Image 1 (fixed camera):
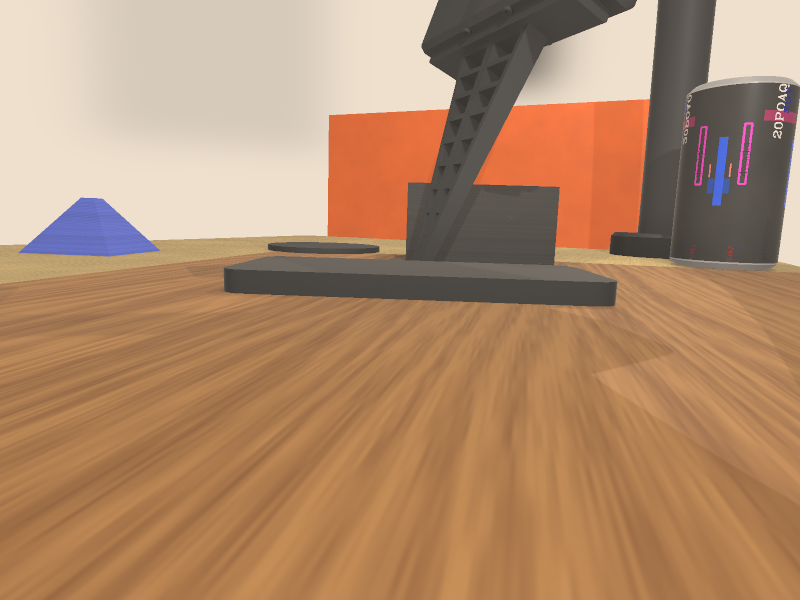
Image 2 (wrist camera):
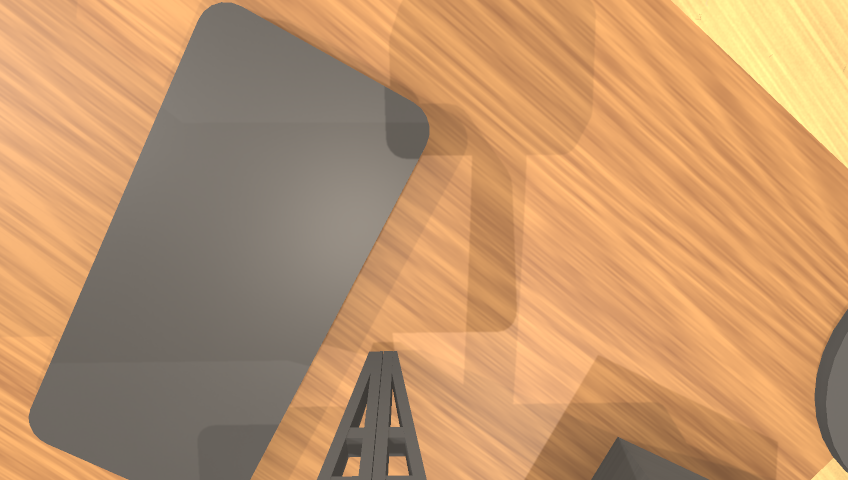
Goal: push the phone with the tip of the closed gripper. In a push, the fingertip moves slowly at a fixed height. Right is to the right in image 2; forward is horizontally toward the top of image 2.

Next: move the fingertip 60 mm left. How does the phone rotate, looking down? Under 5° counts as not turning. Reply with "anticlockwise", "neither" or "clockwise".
clockwise

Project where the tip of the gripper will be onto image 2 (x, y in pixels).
[180, 361]

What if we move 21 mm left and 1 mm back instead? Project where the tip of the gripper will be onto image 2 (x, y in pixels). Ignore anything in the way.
[313, 364]
